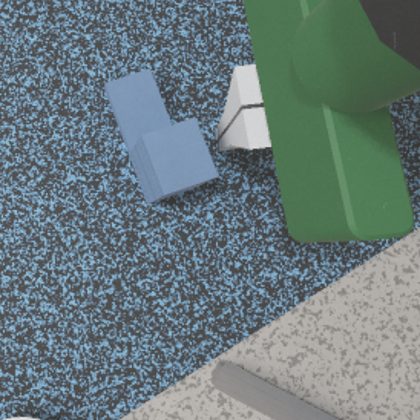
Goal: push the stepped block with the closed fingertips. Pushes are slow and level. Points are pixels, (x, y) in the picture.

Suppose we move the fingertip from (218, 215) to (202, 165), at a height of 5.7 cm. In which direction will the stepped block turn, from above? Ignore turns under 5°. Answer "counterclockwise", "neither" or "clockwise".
counterclockwise
